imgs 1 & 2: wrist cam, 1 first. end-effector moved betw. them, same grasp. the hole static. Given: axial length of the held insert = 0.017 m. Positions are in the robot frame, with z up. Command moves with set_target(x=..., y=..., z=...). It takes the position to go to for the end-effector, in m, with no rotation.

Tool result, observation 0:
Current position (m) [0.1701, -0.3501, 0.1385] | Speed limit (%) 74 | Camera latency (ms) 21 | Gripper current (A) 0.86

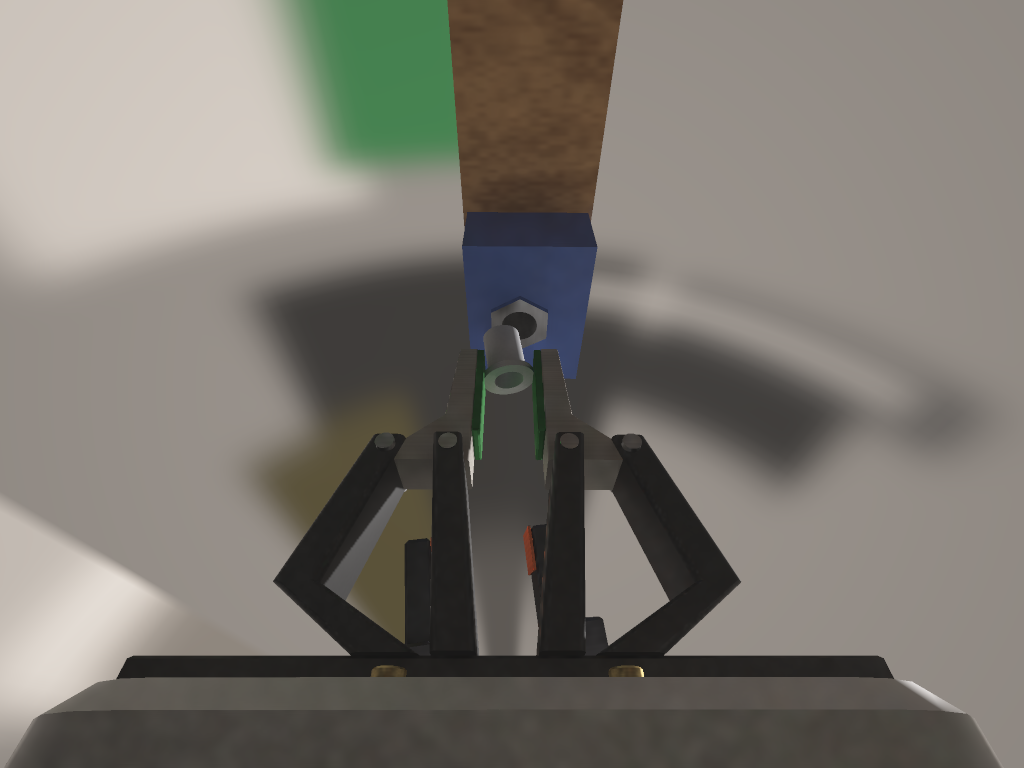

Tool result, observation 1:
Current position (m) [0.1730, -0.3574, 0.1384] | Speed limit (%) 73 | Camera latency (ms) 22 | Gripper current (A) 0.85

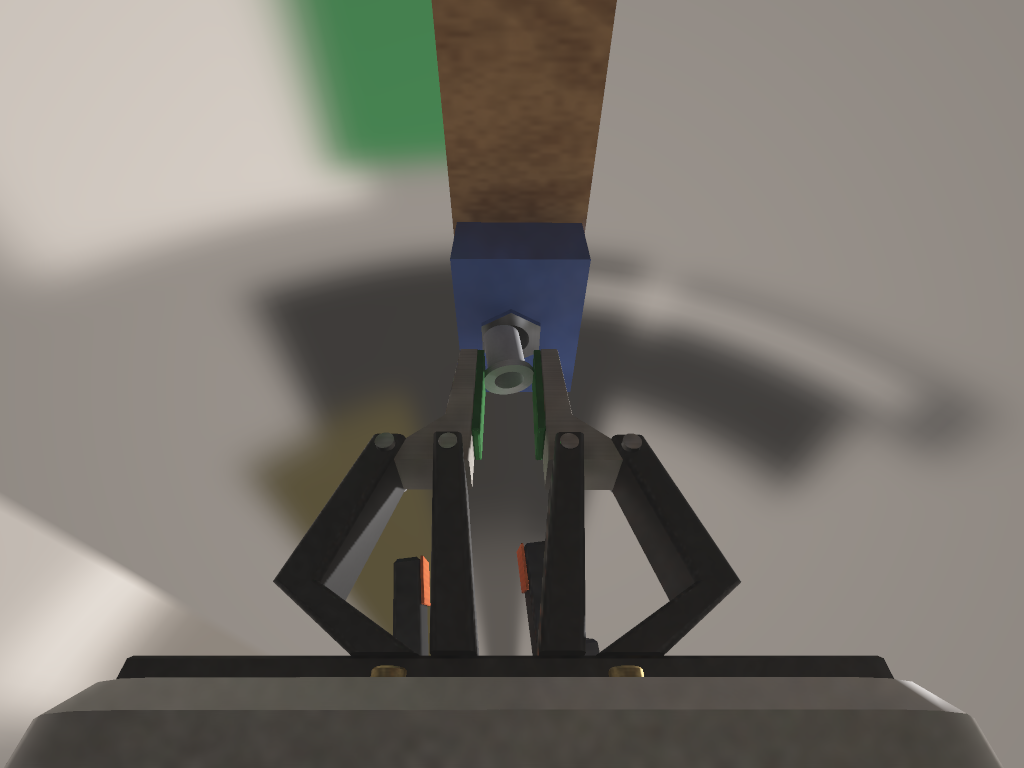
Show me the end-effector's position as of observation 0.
[0.1701, -0.3501, 0.1385]
